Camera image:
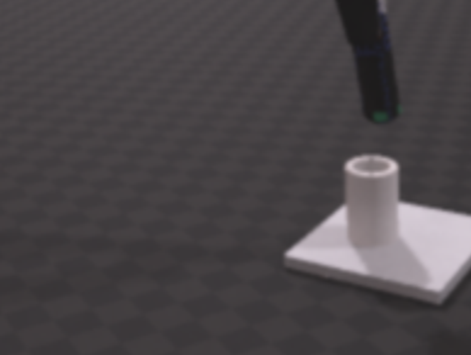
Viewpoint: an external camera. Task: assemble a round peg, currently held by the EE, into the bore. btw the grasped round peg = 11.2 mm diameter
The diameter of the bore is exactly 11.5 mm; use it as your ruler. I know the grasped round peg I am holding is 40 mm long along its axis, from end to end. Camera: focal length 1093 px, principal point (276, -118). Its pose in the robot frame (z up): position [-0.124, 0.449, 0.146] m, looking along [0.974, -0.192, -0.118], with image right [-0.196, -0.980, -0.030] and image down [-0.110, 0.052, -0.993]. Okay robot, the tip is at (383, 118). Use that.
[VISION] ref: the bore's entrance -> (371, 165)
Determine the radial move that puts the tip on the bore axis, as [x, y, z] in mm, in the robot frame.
[2.2, 3.1, 0.0]
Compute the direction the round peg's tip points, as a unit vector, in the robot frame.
[0.05, -0.15, -0.99]
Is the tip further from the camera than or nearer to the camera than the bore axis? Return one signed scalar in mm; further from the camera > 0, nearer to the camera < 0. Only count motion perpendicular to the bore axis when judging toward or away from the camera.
-1
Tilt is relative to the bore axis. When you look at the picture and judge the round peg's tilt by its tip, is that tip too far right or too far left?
The tip is too far right.
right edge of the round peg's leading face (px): (395, 116)
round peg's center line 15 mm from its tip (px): (375, 70)
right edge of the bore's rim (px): (391, 165)
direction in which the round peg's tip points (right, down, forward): [0.17, 0.97, 0.20]
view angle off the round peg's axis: 66 deg
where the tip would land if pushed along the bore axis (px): (383, 167)
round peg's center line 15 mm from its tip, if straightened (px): (382, 68)
